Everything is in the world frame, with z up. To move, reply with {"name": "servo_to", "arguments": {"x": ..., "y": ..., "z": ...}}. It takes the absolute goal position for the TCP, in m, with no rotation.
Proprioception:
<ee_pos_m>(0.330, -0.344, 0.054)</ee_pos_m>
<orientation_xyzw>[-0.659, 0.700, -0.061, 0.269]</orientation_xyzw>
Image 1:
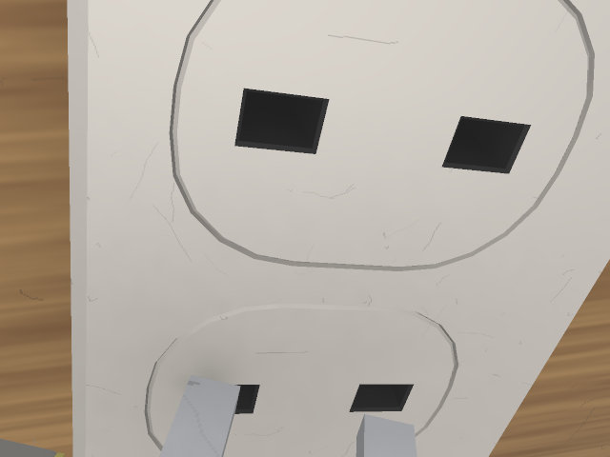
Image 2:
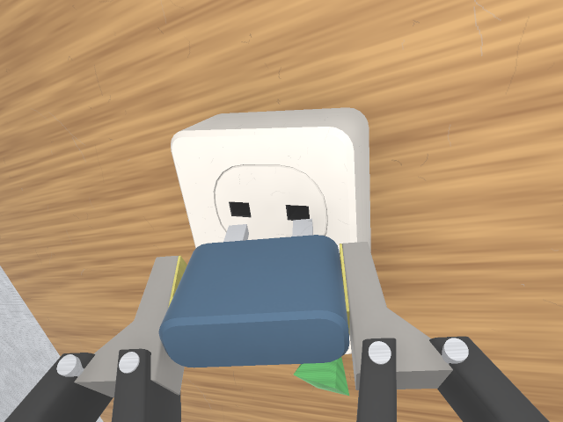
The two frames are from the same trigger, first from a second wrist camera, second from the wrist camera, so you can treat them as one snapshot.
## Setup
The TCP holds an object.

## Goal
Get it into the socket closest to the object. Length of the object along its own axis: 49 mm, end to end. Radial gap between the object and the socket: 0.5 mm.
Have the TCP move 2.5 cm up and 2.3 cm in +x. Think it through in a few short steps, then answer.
Now at (0.330, -0.344, 0.054)
Move by (0.023, 0.000, 0.025)
x: 0.330 + 0.023 = 0.353
y: -0.344 + 0.000 = -0.344
z: 0.054 + 0.025 = 0.079
Final answer: {"name": "servo_to", "arguments": {"x": 0.353, "y": -0.344, "z": 0.079}}
